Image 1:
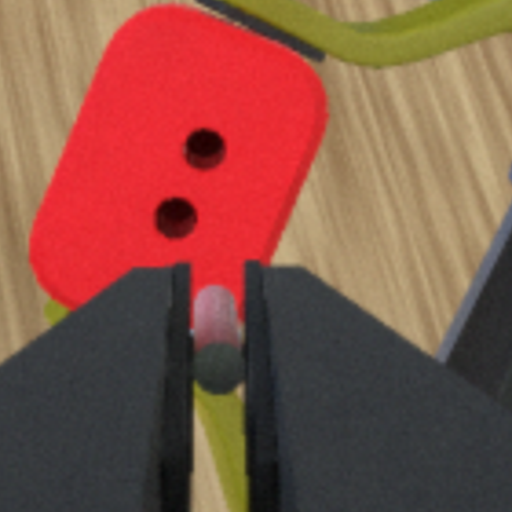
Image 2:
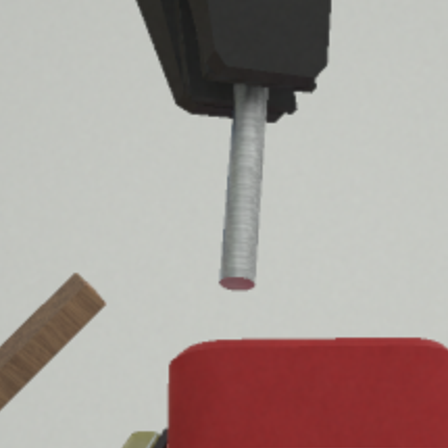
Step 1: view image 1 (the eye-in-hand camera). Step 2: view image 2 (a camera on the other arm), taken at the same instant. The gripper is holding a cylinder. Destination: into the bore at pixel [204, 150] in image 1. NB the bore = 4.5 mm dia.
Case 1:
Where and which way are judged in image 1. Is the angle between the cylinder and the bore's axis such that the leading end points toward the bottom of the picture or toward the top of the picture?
down
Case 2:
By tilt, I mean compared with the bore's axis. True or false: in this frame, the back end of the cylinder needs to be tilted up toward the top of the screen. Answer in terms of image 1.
False
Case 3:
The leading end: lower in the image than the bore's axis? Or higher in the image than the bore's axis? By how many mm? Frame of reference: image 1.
lower, 15.0 mm
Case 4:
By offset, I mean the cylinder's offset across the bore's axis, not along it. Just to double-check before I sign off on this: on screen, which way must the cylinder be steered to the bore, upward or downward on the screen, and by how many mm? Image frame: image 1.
Upward, 15.0 mm
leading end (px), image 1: (214, 306)
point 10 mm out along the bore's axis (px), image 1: (204, 162)
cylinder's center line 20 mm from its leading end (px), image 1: (216, 337)
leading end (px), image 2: (237, 283)
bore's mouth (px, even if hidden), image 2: (346, 363)
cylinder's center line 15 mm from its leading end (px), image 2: (245, 174)
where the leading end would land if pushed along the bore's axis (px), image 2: (237, 347)
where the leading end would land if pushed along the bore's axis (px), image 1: (214, 290)
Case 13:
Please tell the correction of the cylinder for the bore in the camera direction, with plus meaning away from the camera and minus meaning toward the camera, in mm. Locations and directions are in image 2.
+7.4 mm
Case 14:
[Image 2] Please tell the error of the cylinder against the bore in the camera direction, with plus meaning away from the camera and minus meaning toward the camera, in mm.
-7.4 mm
